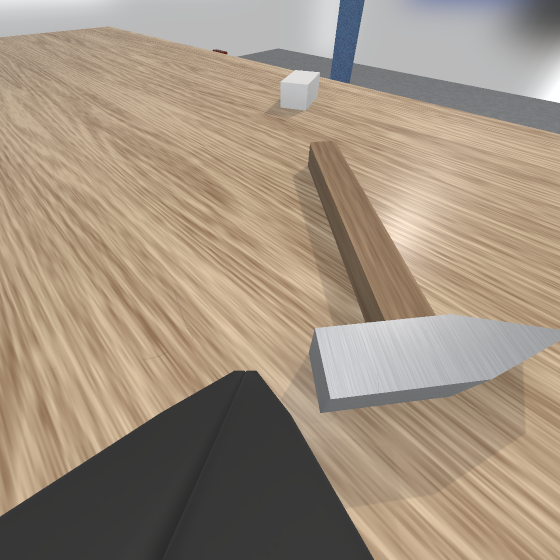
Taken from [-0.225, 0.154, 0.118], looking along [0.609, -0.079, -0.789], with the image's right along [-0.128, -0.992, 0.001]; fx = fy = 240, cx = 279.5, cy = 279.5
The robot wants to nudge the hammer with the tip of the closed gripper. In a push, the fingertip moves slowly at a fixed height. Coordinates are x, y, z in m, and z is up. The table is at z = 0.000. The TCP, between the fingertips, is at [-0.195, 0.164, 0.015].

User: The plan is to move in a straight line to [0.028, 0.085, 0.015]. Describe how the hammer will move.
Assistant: It slides along with almost no turn.

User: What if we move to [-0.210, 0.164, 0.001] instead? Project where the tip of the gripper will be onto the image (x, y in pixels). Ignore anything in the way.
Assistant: [251, 425]
